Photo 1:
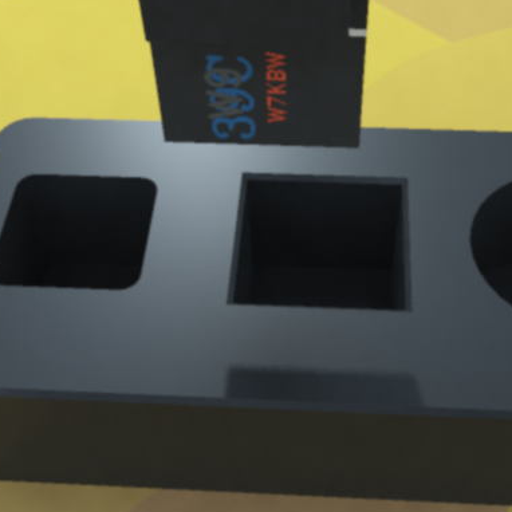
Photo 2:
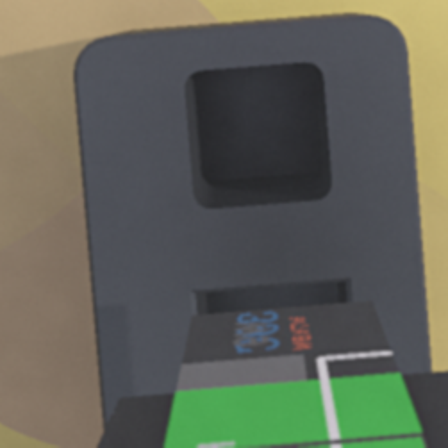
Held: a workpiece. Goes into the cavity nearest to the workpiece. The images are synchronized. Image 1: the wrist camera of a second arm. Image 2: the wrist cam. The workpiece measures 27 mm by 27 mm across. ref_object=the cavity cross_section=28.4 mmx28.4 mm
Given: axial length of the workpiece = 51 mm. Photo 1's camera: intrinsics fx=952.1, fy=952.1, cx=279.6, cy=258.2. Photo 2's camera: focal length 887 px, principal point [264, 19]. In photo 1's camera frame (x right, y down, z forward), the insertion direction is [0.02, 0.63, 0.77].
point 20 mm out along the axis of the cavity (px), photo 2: [279, 414]
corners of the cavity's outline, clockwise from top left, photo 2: [195, 295], [346, 282], [358, 432], [207, 444]
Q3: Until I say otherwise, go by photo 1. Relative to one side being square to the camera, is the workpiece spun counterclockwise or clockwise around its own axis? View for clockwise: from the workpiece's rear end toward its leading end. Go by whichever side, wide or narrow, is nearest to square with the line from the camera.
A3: clockwise
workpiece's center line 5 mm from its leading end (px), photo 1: [267, 59]
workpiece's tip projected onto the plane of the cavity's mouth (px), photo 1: [273, 228]
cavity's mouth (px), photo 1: [321, 237]
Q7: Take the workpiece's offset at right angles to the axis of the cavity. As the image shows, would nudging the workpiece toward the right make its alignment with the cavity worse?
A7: No
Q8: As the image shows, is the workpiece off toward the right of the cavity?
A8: No
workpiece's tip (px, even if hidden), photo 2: [288, 394]
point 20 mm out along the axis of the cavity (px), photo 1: [324, 154]
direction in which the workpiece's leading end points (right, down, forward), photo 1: [0.02, 0.63, 0.77]
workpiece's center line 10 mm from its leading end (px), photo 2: [291, 426]
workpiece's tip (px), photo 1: [268, 86]
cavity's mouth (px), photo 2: [276, 363]
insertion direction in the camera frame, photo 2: [-0.01, -0.02, 1.00]
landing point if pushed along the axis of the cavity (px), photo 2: [282, 317]
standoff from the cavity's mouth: 32 mm
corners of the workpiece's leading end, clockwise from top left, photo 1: [194, 31], [354, 35], [352, 147], [173, 142]
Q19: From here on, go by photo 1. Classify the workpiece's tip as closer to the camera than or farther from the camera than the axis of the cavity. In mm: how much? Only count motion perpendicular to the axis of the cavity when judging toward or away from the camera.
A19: farther, 2 mm
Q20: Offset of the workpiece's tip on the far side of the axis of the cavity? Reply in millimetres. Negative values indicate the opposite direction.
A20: 2
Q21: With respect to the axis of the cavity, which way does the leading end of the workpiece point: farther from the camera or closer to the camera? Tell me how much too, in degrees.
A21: 0 degrees
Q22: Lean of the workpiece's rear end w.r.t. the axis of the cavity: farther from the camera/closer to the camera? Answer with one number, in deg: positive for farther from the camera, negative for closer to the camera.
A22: 0
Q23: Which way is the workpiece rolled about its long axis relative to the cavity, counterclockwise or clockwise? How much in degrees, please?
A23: 0 degrees
